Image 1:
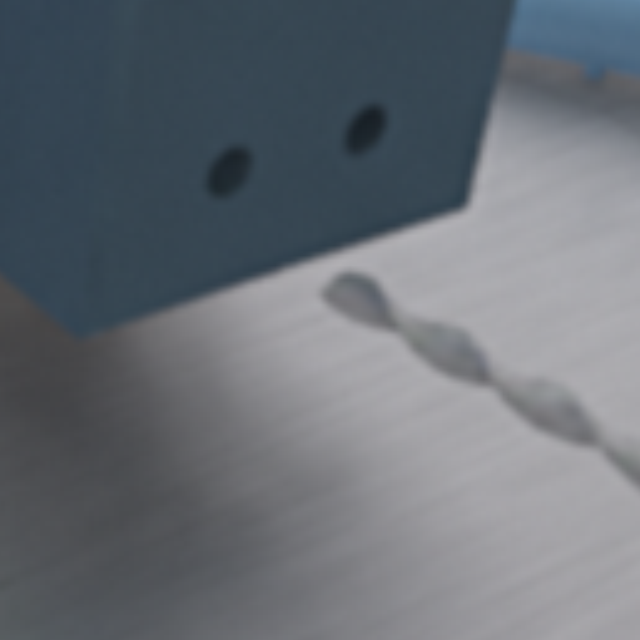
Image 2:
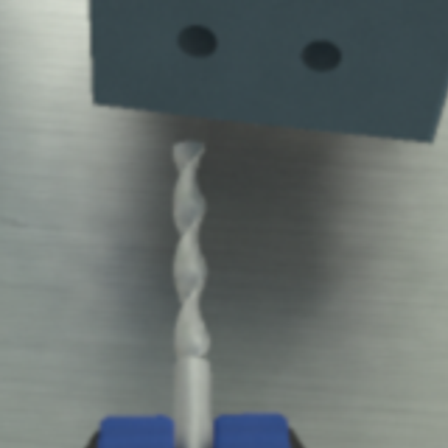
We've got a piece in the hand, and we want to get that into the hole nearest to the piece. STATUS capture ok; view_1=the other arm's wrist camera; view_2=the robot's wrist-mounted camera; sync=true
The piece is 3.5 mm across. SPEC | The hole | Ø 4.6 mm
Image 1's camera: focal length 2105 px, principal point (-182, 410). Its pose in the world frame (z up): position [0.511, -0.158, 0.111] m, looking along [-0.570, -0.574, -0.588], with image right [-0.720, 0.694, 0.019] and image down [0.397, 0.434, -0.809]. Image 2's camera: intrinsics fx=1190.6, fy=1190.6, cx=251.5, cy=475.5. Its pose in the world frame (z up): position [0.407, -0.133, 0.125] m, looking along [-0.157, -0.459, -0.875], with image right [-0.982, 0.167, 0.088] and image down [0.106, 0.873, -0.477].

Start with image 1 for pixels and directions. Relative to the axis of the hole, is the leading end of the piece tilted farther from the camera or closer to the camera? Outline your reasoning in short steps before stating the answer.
Leading end at (336, 284)
20 mm back along its center line: (555, 410)
If it were straight, that would be at (534, 422)
The difference has a component of 11.2 px farther from the camera
At about 7.35 px/mm, that's 11.2 / 7.35 = 1.5 mm
Its back end leans asin(1.5 / 20) = 4° that way, so its leading end points closer to the camera
Answer: Closer
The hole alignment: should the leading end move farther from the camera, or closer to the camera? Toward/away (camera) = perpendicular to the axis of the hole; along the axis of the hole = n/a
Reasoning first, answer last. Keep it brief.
Image 1: leading end at (336, 284), hole at (229, 172)
Image 2: leading end at (188, 146), hole at (197, 41)
Let g be the gap along the axis, d the offset away from image 1's camera, and s the offset downward in image 1
s ≈ 2.4 mm
In image 1 it looks 11.3 mm out along the axis: 0.77 g + 0.63 d - 0.01 s = 11.3
In image 2 it looks 0.5 mm across the axis (right is positive): 0.81 d - 0.59 s = 0.5
Solving: g = 12.8 mm, d = 2.4 mm
Answer: Closer
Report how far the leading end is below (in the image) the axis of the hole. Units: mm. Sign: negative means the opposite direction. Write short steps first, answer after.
Leading end at (336, 284), hole at (229, 172)
Gap along the axis ≈ 12.8 mm
Pushed straight in, it lands at (226, 208)
Its miss has a component of 31.2 px down in the image
Scale that way ≈ 12.94 px/mm
Offset = 31.2 / 12.94 = 2.4 mm
Answer: 2.4
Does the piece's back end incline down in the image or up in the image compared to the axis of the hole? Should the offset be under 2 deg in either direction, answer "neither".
Up
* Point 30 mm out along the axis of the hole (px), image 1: (511, 363)
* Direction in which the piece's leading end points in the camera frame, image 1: [-0.60, -0.47, 0.65]
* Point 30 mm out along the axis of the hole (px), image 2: (171, 249)
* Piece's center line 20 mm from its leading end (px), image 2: (191, 291)
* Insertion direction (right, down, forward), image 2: [0.07, -0.87, 0.48]
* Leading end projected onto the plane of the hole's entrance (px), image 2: (198, 65)
